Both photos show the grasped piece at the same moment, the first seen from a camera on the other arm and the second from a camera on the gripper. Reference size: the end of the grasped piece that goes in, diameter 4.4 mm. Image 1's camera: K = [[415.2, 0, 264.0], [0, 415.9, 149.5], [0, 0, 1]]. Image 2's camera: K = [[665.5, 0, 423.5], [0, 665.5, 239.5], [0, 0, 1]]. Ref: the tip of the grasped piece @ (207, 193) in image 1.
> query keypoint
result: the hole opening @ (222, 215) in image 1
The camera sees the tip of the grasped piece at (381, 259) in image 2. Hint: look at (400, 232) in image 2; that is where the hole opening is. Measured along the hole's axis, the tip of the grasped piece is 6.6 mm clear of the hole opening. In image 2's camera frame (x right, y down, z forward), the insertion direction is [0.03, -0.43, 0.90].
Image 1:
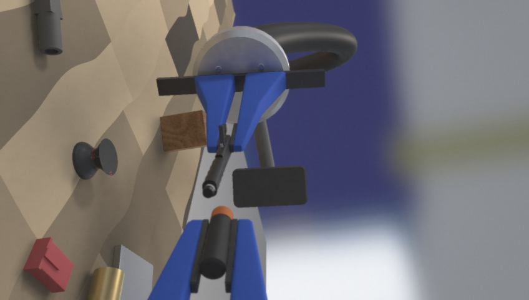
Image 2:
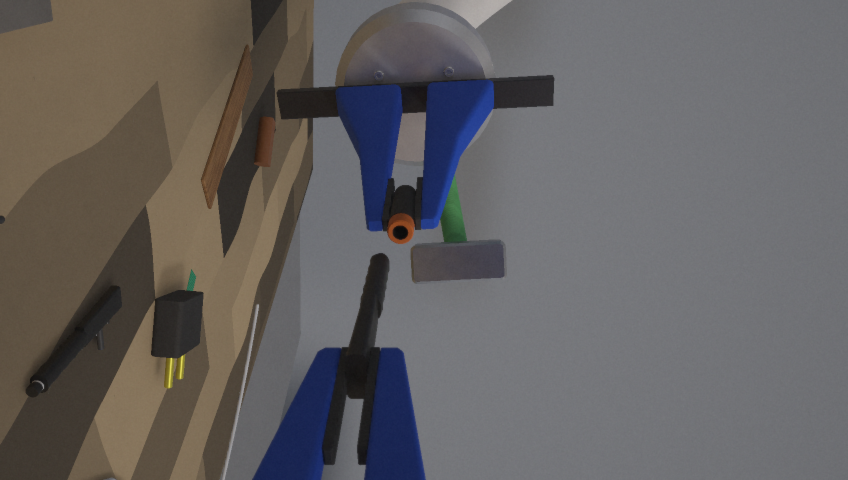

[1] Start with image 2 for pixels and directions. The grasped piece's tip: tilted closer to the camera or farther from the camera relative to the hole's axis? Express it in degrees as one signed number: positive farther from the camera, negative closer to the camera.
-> +6

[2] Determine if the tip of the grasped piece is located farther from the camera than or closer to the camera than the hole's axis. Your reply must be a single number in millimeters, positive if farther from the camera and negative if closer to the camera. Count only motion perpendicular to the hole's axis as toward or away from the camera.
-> +7.1

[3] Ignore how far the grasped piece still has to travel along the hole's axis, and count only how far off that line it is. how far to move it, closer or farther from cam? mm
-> closer, 7.1 mm

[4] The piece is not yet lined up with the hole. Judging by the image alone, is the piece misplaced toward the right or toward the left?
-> Toward the left

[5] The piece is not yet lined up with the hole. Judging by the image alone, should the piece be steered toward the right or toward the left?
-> Toward the right
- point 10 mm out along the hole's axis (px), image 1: (224, 202)
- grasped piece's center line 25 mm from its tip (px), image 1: (216, 171)
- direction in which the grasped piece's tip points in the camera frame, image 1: [-0.02, 0.29, -0.96]
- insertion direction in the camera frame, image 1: [0.00, 0.38, -0.92]
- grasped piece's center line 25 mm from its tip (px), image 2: (374, 292)
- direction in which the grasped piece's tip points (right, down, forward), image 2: [0.02, -0.34, 0.94]
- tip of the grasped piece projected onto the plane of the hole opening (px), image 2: (382, 249)
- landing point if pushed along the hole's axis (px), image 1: (205, 201)
